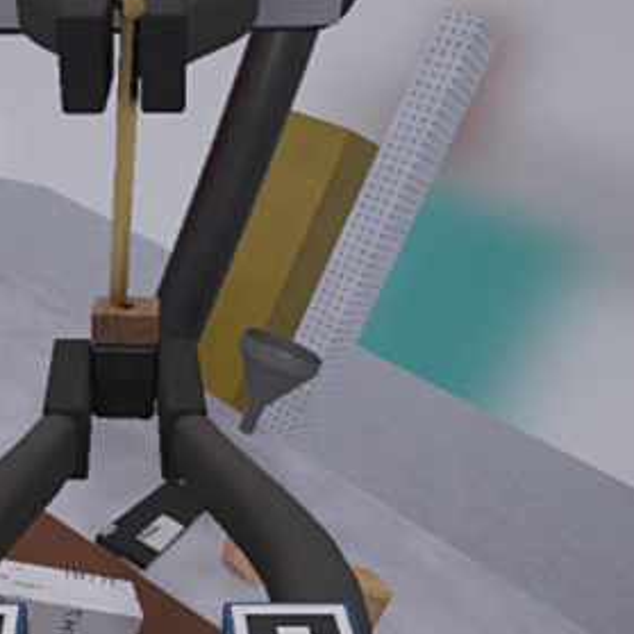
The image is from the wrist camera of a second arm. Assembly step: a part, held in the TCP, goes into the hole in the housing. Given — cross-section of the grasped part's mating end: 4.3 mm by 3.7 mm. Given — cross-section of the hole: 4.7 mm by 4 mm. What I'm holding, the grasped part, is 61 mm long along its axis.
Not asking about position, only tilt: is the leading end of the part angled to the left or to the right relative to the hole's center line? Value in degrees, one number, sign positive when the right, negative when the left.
-2.1
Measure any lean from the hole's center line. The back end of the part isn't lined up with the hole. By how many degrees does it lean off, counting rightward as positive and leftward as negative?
+2.1°
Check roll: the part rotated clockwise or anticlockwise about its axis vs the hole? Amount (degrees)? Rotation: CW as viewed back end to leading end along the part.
Hard to tell from this view: probably between 5.0° anticlockwise and 58.0° anticlockwise. A closer look or another angle would help.
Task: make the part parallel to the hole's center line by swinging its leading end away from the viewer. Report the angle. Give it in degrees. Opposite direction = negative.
-8.8
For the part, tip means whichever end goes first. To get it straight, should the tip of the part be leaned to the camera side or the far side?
Lean it 8.8° to the camera side.
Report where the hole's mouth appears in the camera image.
(126, 305)
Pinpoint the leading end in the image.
(117, 301)
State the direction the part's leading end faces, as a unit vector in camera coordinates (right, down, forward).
[-0.05, 0.90, 0.44]
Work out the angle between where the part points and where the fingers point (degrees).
83.9°
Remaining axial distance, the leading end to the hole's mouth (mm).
0.8 mm
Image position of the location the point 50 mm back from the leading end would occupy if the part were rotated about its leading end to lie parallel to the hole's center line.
(119, 54)
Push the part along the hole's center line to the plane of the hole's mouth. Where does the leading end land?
(117, 305)
